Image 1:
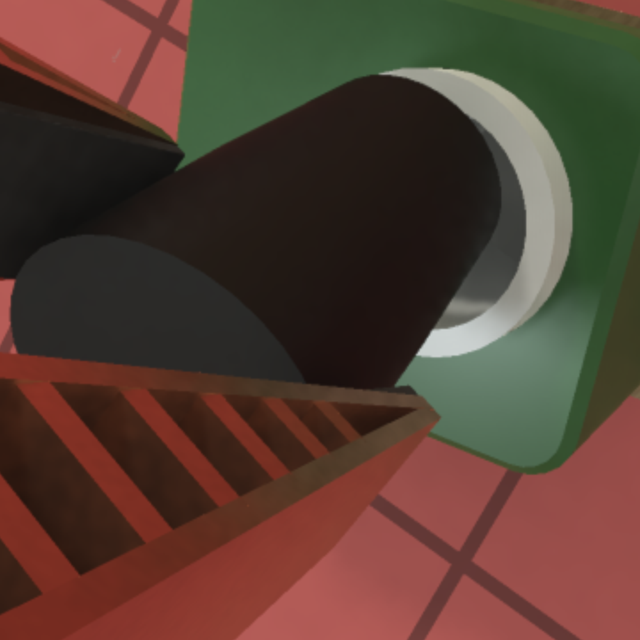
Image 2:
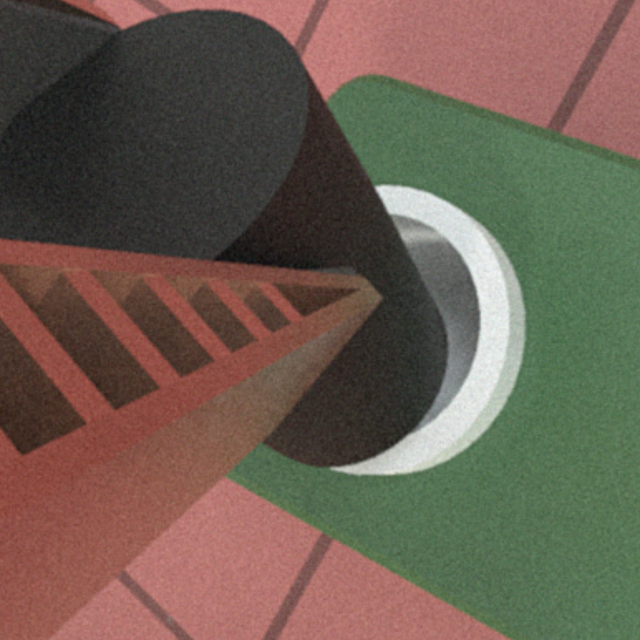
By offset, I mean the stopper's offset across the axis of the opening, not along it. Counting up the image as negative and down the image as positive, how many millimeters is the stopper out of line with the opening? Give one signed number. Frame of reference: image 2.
+5.2 mm
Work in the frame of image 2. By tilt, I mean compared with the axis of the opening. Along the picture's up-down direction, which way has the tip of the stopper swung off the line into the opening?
Downward
